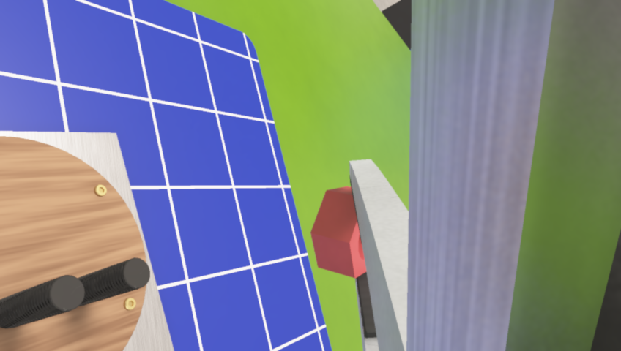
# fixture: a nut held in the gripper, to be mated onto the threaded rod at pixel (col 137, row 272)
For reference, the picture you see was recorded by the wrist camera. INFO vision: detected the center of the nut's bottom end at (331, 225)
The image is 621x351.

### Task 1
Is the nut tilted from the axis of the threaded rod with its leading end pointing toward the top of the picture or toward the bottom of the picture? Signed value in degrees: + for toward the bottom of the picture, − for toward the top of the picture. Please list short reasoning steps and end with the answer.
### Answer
Leading end at (331, 225)
10 mm back along its center line: (368, 234)
If it were straight, that would be at (366, 214)
The difference has a component of 19.2 px toward the bottom of the picture
At about 4.2 px/mm, that's 19.2 / 4.2 = 4.6 mm
Its back end leans asin(4.6 / 10) = 27° that way, so its leading end points toward the top of the picture
So: -27

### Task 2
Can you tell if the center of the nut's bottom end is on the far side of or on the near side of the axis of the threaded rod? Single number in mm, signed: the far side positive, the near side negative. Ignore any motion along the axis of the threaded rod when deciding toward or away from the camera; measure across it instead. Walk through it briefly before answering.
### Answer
Leading end at (331, 225), threaded rod at (137, 272)
Gap along the axis ≈ 92.7 mm
Pushed straight on, it lands at (118, 290)
Its miss has a component of 23.1 px to the near side
Scale that way ≈ 2.45 px/mm
Offset = 23.1 / 2.45 = 9.4 mm
So: -9.4
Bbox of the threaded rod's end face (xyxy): [123, 257, 150, 288]
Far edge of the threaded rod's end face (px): (150, 269)
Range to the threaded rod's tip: 18.8 cm
